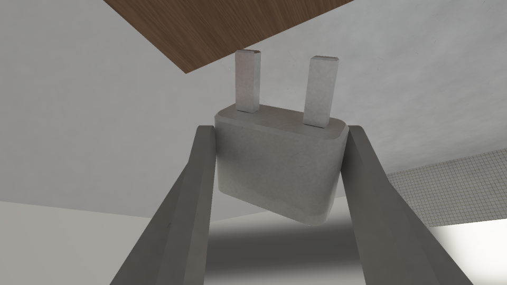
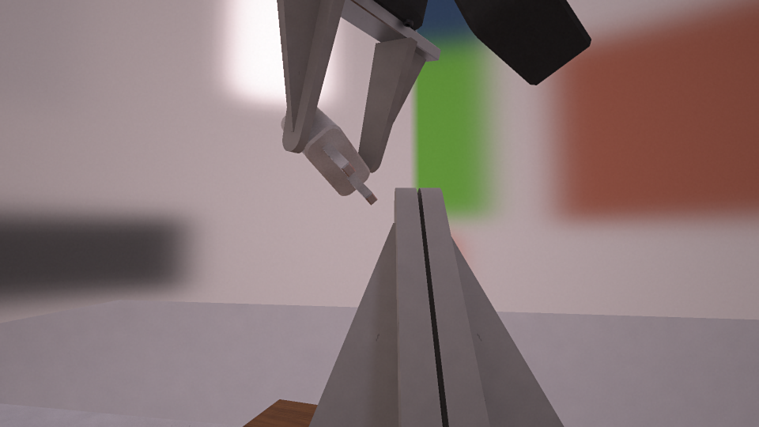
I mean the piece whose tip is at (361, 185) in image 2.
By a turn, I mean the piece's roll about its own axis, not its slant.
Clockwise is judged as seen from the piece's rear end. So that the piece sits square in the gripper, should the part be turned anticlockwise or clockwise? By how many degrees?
28° clockwise
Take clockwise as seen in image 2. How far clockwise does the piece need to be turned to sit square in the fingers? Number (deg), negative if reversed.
-28
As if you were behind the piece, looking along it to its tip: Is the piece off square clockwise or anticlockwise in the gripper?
anticlockwise
